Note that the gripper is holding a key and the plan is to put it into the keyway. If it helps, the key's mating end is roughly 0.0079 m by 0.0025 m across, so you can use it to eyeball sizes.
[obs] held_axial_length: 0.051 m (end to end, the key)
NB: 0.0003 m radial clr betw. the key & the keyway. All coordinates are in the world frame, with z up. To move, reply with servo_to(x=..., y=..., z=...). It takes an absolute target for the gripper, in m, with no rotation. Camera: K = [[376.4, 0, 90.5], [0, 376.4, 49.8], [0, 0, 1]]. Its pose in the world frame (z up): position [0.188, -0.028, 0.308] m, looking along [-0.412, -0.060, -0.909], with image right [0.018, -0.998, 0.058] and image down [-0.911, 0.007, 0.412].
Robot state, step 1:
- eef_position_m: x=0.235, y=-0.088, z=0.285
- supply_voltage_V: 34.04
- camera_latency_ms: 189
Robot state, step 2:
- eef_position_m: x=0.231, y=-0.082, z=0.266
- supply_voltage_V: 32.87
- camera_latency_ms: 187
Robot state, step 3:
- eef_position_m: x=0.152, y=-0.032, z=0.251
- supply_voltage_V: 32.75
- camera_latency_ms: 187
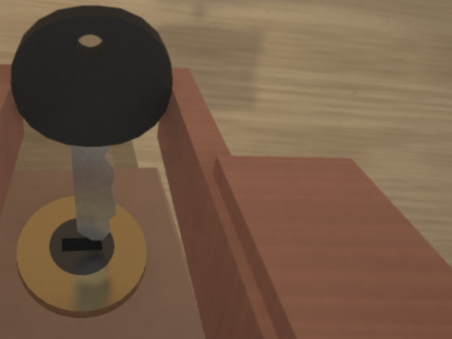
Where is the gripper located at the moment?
x=0.152, y=-0.032, z=0.251
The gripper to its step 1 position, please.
servo_to(x=0.235, y=-0.088, z=0.285)
